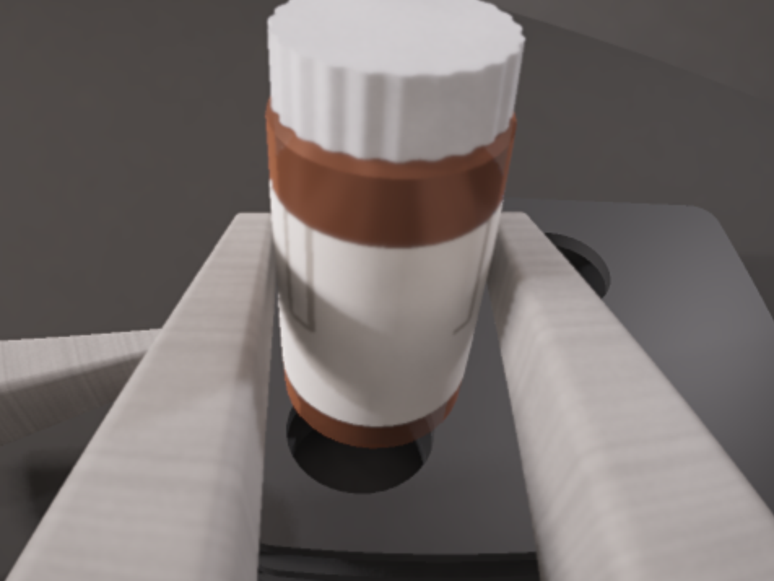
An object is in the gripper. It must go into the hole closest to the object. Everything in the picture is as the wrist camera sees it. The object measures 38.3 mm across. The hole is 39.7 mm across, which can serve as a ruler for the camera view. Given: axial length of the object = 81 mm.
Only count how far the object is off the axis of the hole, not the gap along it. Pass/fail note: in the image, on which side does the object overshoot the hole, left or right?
Right
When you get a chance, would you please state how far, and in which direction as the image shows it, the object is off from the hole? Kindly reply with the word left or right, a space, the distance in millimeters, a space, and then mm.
right 2 mm
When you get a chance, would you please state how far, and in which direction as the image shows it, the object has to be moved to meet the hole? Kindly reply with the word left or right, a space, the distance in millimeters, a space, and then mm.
left 2 mm
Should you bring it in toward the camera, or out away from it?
Out away from it
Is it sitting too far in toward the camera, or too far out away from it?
Too far in toward the camera
